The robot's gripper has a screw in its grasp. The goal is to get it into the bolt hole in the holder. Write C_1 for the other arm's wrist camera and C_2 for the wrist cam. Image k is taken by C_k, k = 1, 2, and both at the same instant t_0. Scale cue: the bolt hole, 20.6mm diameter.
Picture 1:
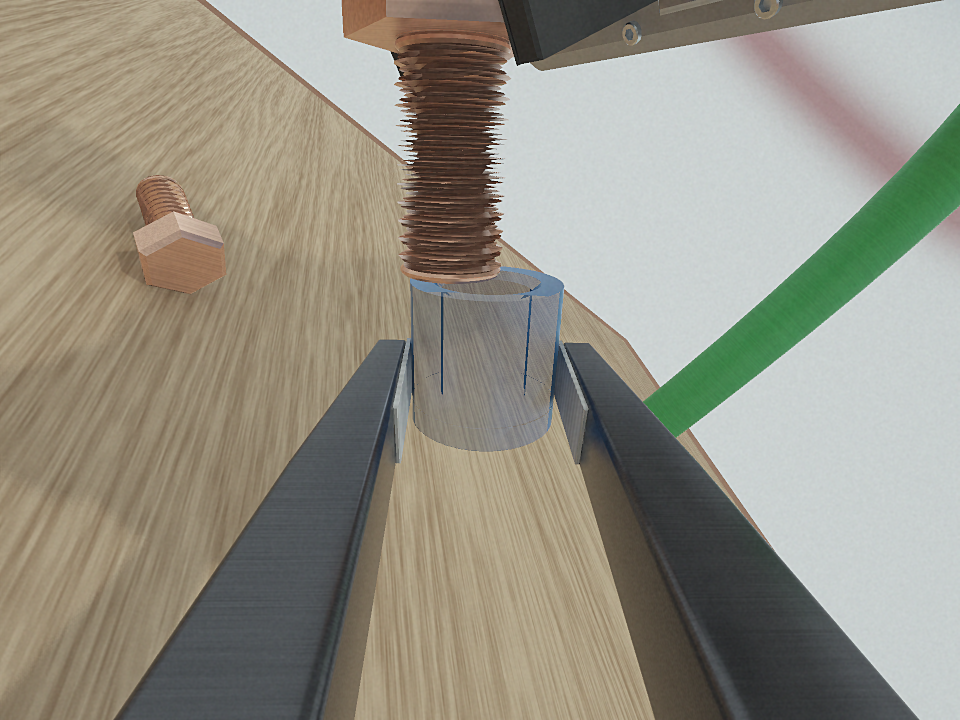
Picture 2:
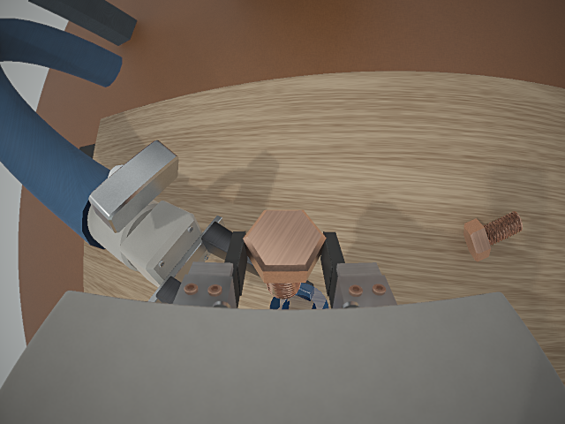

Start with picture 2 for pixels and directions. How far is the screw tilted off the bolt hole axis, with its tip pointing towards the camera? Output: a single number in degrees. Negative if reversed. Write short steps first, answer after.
If it were straight, the screw would be seen about 23° from end-on
It's seen about 23° from end-on
Its back end leans 23 - 23 = 0°
=> 0
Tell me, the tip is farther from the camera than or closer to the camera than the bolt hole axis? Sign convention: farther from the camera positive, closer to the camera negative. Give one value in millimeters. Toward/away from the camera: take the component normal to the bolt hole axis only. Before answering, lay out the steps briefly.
Picture 2: tip at [283, 284], bolt hole at [299, 309]
Picture 1: tip at [450, 272], bolt hole at [487, 281]
Let g be the gap along the axis, d the offset away from picture 2's camera, and s the offset to the right in picture 2
s ≈ -10.8 mm
In picture 2 it looks 12.9 mm out along the axis: 0.31 g + 0.95 d + 0.1 s = 12.9
In picture 1 it looks 1.3 mm out along the axis: 0.97 g - 0.1 d + 0.2 s = 1.3
Solving: g = 4.9 mm, d = 13.1 mm
=> 13.1
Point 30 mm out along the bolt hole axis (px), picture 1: [492, 135]
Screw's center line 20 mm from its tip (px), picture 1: [451, 162]
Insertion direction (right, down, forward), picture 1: [-0.03, 0.93, 0.37]
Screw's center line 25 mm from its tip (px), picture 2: [283, 265]
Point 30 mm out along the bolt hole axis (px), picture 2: [303, 291]
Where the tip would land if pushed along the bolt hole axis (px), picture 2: [283, 287]
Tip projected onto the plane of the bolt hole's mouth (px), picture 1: [450, 297]
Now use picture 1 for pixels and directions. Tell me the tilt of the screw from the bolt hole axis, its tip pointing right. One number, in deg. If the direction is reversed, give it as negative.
0
